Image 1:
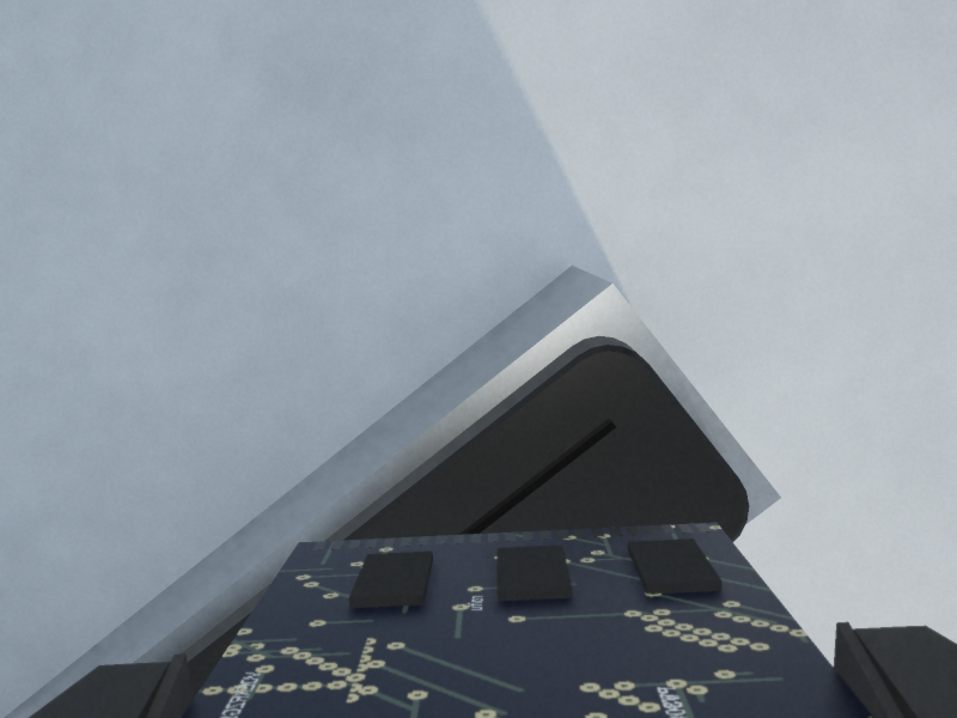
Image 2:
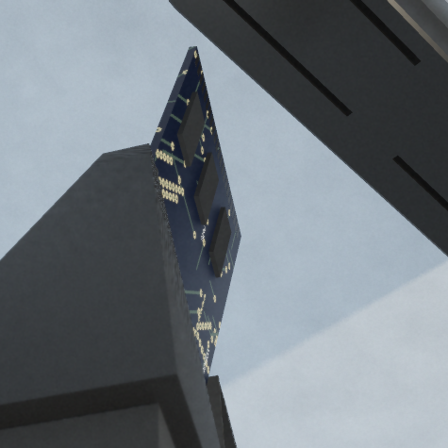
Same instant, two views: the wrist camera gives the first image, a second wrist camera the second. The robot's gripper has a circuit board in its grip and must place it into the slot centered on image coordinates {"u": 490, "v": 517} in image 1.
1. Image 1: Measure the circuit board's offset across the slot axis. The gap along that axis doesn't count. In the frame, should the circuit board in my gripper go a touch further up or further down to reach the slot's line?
down
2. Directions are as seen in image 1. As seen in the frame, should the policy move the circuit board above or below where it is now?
Below
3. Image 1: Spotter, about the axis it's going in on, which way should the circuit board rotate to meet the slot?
Counterclockwise
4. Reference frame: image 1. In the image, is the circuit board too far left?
No
